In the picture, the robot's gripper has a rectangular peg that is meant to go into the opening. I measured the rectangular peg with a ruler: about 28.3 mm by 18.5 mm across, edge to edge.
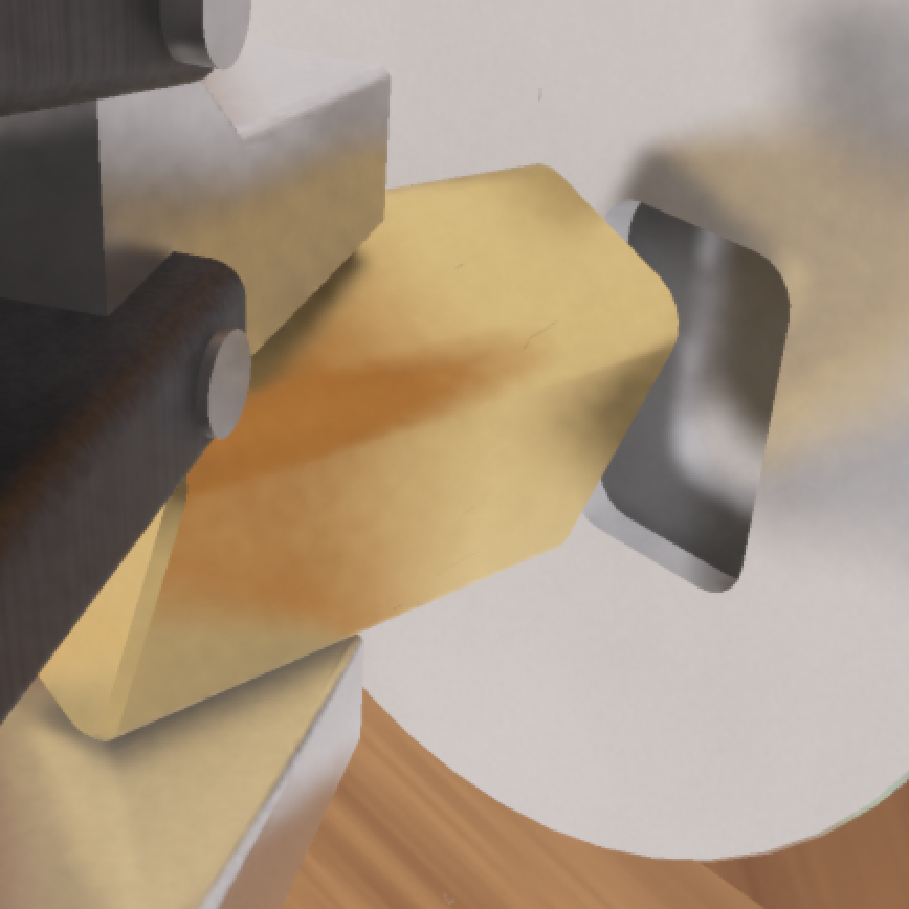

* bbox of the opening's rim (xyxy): [566, 186, 798, 609]
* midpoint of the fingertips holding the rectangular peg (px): (227, 420)
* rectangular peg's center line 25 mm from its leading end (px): (270, 448)
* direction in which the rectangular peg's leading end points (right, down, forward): [0.62, -0.29, 0.73]
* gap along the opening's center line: 6 mm
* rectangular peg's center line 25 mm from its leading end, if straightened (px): (270, 448)
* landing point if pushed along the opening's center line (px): (600, 348)
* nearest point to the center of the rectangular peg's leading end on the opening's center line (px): (619, 420)

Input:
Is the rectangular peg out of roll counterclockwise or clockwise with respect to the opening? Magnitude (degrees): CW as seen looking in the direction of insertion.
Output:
clockwise, 21.6°

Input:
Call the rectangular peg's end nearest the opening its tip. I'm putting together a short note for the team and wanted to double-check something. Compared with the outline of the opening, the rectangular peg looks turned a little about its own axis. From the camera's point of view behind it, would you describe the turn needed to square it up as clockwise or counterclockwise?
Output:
Counterclockwise

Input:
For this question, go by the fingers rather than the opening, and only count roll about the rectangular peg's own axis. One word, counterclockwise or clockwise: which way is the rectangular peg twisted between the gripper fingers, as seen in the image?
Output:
clockwise

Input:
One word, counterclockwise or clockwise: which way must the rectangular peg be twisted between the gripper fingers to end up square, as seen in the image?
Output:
counterclockwise

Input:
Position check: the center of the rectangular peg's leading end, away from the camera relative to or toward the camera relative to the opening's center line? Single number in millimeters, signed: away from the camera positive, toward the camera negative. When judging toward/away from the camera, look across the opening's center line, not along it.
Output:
6

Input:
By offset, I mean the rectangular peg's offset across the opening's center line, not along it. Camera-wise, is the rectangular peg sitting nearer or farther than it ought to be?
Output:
farther

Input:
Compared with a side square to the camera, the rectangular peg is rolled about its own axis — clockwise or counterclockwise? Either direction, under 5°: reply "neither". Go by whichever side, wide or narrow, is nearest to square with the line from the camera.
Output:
counterclockwise
